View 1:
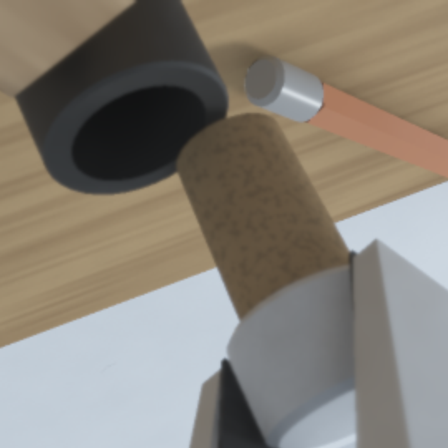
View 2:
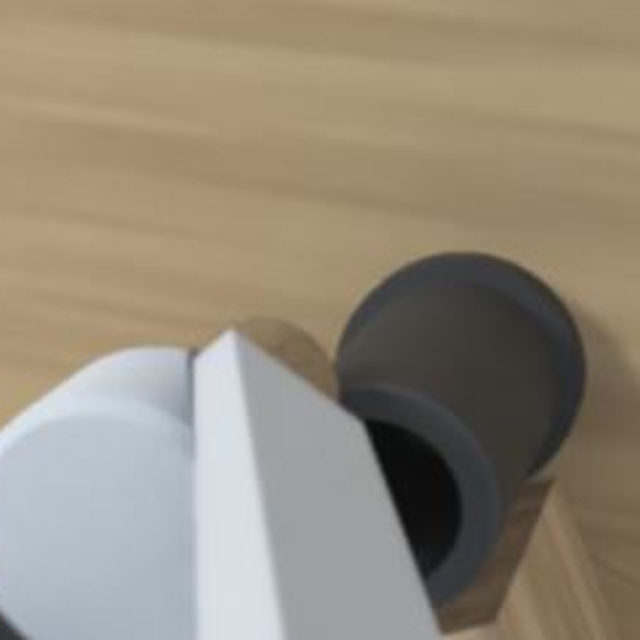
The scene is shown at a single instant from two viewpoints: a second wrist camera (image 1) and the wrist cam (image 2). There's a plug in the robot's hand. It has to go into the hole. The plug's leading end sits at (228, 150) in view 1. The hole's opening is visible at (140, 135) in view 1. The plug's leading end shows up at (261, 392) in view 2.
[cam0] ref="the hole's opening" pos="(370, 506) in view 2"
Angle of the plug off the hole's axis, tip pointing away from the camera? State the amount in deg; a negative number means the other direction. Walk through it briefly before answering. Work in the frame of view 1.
Tip at (228, 150)
30 mm back along its center line: (336, 372)
If it were straight, that would be at (340, 369)
The difference has a component of 0.7 px away from the camera
At about 2.67 px/mm, that's 0.7 / 2.67 = 0.3 mm
Its back end leans asin(0.3 / 30) = 1° that way, so its tip points towards the camera
So: -1
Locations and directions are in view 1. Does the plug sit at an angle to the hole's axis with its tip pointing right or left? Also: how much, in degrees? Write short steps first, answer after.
Tip at (228, 150)
30 mm back along its center line: (336, 372)
If it were straight, that would be at (340, 369)
The difference has a component of 4.2 px left
At about 9.23 px/mm, that's 4.2 / 9.23 = 0.5 mm
Its back end leans asin(0.5 / 30) = 1° that way, so its tip points right
So: right, 1°
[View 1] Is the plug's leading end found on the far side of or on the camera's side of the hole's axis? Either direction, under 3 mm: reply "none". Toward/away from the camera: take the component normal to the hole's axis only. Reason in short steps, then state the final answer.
View 1: tip at (228, 150), hole at (140, 135)
View 2: tip at (261, 392), hole at (370, 506)
Let g be the gap along the axis, d the offset away from view 1's camera, and s the offset to the right in view 1
s ≈ 8.2 mm
In view 1 it looks 5.7 mm out along the axis: 0.83 g + 0.55 d - 0.02 s = 5.7
In view 2 it looks -2.9 mm out along the axis: 0.43 g - 0.72 d + 0.54 s = -2.9
Solving: g = 0.2 mm, d = 10.3 mm
So: far side
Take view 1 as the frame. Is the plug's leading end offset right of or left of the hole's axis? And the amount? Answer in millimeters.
right, 8.2 mm
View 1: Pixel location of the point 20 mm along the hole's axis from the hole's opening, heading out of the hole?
(214, 291)
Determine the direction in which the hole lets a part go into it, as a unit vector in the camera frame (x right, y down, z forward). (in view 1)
[-0.42, -0.86, 0.28]
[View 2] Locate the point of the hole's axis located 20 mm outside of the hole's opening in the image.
(303, 605)
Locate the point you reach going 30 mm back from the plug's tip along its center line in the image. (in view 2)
(132, 522)
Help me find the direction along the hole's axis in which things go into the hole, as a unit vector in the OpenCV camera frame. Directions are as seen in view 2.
[0.37, -0.40, 0.84]
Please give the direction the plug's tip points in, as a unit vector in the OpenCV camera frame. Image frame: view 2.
[0.36, -0.39, 0.85]
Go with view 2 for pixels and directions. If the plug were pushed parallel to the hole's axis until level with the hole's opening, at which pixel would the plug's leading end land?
(262, 391)
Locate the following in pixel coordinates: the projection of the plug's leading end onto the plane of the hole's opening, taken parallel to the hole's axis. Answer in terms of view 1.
(228, 148)
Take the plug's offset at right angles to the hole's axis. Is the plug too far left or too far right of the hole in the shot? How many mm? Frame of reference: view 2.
Left, 9.7 mm
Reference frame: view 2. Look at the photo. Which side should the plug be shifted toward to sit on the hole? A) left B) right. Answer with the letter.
B
